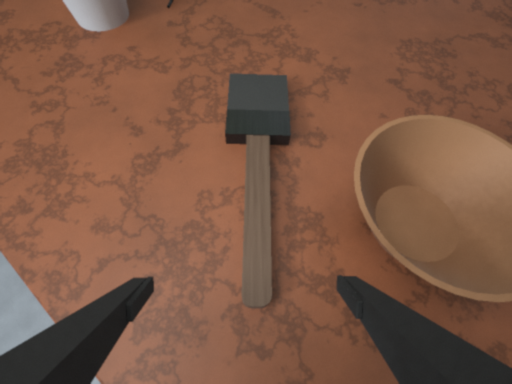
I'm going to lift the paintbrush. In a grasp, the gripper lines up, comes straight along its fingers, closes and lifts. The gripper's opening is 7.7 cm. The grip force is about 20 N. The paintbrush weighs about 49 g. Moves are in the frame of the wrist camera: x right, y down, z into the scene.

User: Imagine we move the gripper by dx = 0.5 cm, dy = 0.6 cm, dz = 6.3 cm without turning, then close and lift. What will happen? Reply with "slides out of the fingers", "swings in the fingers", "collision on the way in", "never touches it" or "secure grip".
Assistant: secure grip

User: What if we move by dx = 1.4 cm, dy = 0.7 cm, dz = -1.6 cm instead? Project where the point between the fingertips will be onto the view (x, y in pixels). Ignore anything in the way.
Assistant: [282, 315]

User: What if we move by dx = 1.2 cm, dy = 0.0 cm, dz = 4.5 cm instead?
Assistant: [269, 258]

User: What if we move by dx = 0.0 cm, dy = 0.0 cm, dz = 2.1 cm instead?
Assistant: [247, 269]

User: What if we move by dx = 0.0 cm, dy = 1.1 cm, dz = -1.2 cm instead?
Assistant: [245, 321]
